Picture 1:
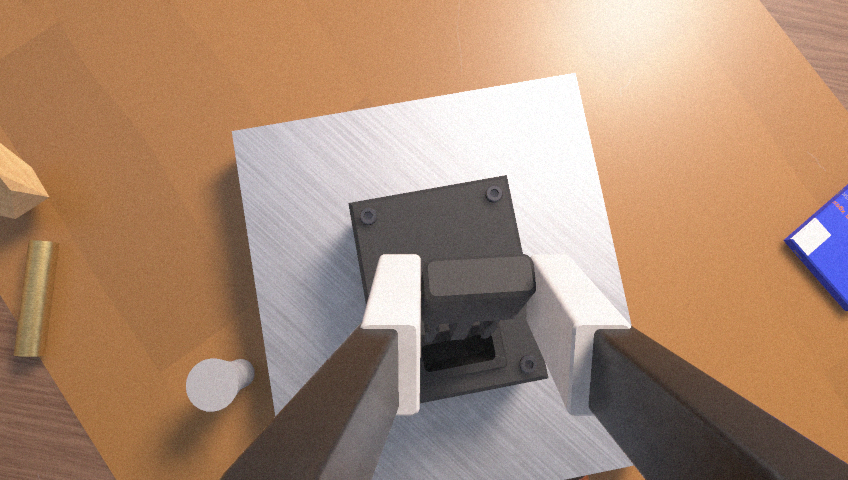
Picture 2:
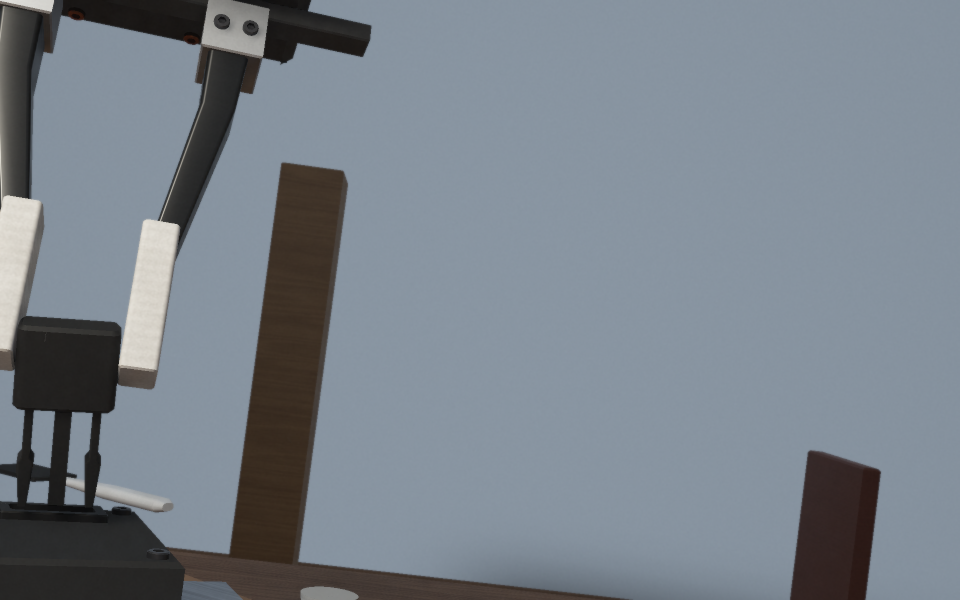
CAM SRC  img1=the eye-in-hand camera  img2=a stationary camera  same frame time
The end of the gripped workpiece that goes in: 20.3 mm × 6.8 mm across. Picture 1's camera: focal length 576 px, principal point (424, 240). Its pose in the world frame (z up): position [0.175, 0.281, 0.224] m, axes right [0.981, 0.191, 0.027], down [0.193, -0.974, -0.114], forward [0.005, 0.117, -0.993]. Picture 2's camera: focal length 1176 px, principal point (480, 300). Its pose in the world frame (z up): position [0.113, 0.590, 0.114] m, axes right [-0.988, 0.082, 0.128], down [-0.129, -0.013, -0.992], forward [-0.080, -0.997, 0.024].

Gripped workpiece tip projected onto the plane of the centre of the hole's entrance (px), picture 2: (54, 513)
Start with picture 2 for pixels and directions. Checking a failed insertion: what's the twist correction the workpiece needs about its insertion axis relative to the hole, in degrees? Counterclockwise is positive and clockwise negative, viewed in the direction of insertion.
7°
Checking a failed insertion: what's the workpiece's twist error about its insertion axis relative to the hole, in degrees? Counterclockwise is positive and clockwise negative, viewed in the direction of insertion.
-7°
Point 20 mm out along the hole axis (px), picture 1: (465, 358)
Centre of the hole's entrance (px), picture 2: (52, 508)
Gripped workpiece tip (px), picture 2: (55, 501)
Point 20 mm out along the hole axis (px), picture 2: (62, 432)
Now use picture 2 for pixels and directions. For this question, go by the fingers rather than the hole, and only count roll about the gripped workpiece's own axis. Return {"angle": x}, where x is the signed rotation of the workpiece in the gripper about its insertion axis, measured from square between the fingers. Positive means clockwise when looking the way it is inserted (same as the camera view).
{"angle": -5}
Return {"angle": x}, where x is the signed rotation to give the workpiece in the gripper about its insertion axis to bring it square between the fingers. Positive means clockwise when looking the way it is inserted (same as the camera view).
{"angle": 5}
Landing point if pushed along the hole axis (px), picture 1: (455, 328)
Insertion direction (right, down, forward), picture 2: [-0.13, 0.99, -0.02]
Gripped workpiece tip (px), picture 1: (456, 328)
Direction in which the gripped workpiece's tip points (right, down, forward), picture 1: [-0.06, 0.38, 0.92]
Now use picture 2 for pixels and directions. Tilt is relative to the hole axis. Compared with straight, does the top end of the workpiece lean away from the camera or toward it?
toward
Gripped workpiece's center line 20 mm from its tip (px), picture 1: (464, 310)
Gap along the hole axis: 3.2 mm
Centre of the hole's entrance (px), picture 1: (458, 352)
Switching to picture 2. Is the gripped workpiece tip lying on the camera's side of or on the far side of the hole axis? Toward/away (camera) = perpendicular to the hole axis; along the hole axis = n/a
Camera's side
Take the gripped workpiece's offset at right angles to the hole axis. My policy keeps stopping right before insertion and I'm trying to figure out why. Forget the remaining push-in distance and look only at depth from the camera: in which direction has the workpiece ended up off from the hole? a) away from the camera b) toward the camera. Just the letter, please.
b
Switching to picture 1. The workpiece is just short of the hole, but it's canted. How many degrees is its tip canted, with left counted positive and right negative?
+2°
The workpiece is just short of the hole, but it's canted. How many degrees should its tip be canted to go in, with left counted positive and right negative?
-2°
